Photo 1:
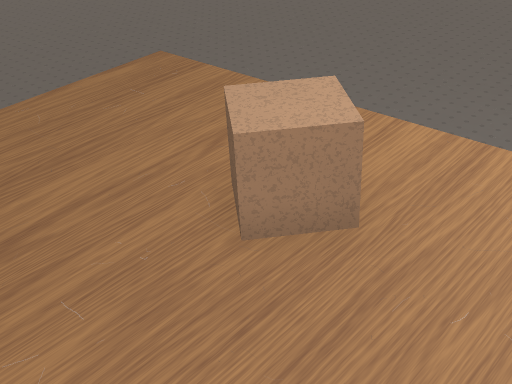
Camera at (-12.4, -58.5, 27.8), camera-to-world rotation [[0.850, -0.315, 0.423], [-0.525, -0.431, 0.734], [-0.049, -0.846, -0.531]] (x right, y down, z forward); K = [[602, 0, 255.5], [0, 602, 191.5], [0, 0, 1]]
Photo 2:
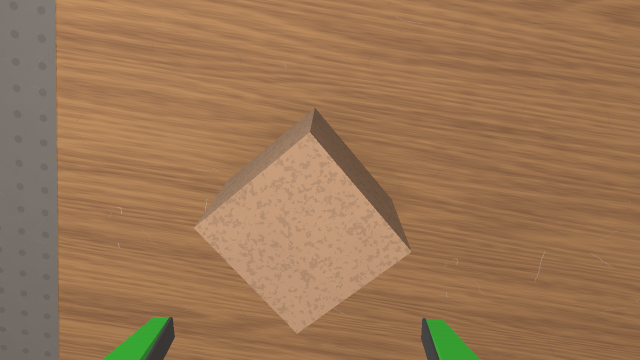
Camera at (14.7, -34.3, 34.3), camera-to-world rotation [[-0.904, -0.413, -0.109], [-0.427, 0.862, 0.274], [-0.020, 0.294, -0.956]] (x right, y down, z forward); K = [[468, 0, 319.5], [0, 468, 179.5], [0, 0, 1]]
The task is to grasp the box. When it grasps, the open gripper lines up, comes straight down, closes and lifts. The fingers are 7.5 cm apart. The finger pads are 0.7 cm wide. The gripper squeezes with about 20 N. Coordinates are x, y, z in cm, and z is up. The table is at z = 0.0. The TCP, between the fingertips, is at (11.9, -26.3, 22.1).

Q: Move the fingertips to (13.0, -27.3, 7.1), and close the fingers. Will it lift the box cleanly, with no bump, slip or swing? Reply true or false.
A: false

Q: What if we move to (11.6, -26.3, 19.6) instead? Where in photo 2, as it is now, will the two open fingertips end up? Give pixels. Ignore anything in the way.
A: (204, 288) and (415, 288)
